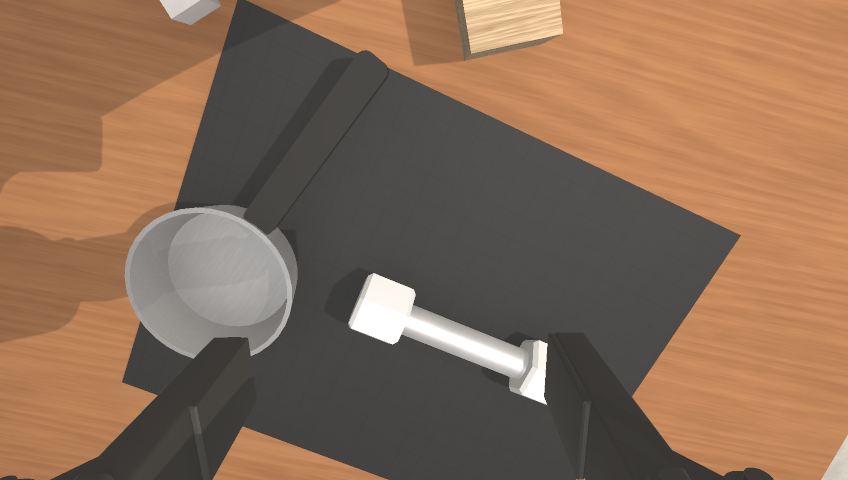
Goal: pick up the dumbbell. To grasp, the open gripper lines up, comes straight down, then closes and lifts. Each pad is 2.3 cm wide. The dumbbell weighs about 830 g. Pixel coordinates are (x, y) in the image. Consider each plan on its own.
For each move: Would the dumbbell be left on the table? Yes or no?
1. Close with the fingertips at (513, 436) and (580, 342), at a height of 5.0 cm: Yes
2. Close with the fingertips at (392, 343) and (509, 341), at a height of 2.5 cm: Yes
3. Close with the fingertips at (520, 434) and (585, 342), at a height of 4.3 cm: Yes
